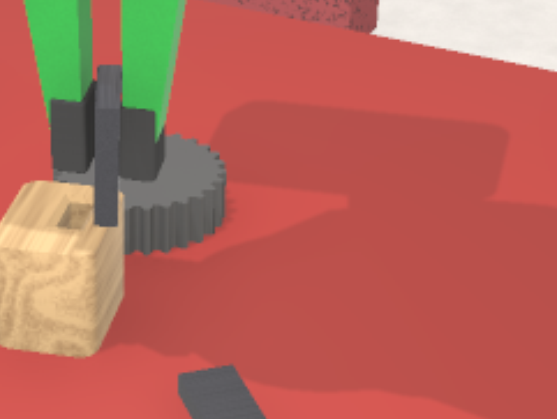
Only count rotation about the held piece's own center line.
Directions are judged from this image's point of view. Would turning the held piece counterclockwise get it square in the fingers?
No
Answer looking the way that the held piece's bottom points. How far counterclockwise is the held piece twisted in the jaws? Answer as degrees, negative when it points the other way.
+11
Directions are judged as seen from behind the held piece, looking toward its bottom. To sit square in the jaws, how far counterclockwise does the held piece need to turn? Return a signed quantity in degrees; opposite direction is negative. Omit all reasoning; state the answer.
-11
